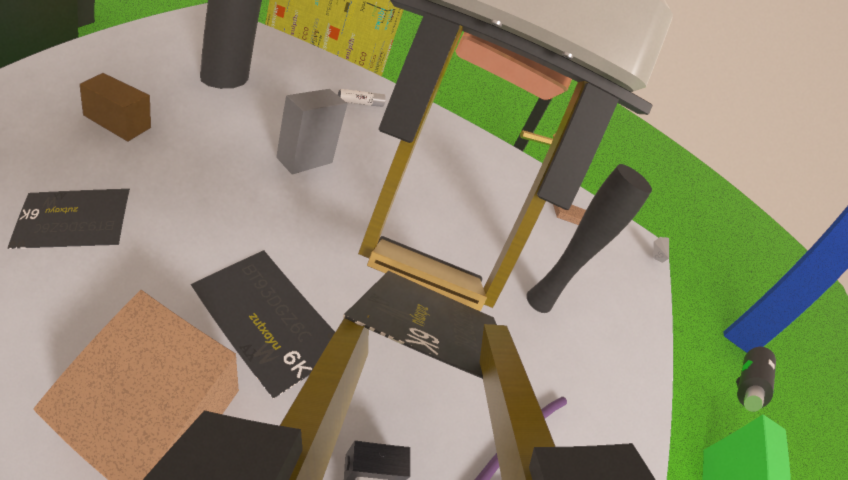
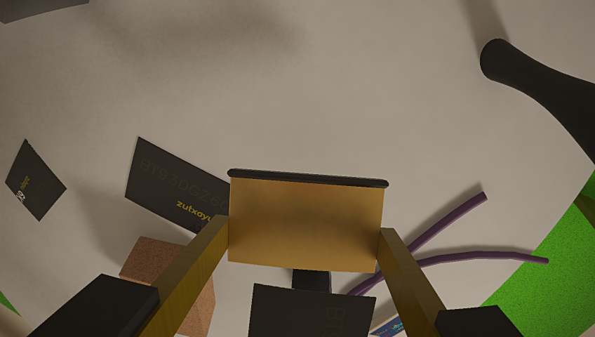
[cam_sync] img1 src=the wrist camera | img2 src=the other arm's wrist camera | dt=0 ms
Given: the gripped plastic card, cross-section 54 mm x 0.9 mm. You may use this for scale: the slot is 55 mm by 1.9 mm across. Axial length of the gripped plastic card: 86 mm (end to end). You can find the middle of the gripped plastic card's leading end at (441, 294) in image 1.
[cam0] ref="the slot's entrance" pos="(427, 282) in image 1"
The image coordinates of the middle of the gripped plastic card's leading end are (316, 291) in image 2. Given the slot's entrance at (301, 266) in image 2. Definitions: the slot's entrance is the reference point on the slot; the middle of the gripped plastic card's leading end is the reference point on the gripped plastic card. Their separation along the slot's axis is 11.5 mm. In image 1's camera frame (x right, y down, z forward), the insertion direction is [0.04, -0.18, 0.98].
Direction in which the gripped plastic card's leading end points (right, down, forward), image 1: [0.06, -0.08, 0.99]
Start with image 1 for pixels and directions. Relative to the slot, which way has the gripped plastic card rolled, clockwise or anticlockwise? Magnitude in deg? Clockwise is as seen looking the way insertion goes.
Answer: 1° clockwise
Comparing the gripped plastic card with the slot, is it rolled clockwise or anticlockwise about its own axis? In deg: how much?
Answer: 1° clockwise
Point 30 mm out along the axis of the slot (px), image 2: (296, 326)
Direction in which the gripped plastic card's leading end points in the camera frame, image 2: [0.14, -0.99, 0.03]
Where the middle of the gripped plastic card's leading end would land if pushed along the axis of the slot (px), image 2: (318, 267)
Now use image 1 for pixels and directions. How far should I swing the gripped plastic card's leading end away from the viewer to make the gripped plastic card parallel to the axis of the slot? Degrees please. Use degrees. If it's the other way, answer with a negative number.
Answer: -6
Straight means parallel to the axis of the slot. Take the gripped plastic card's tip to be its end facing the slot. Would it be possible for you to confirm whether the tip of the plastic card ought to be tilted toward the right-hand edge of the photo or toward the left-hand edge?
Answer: It ought to be tilted toward the left-hand edge.
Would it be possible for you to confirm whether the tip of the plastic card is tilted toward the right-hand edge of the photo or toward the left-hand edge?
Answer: It is tilted toward the right-hand edge.
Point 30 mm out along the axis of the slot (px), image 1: (425, 301)
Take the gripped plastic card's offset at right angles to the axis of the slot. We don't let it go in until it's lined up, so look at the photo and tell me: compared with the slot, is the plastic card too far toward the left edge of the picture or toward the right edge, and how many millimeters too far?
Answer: Toward the right edge, 6.9 mm
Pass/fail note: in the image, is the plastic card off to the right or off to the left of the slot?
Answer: Off to the right
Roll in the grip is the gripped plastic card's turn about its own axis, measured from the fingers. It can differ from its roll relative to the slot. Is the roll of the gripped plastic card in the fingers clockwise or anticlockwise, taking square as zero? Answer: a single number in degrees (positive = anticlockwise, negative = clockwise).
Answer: -20
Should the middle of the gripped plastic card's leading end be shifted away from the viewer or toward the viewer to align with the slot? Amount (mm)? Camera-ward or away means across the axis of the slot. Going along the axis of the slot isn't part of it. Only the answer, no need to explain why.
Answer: 2.7 mm toward
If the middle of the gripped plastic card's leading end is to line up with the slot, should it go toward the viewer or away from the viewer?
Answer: Toward
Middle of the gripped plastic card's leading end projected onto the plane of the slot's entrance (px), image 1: (440, 288)
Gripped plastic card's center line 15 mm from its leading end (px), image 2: (311, 322)
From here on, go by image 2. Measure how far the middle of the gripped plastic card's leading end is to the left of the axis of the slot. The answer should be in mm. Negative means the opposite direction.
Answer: -7.4
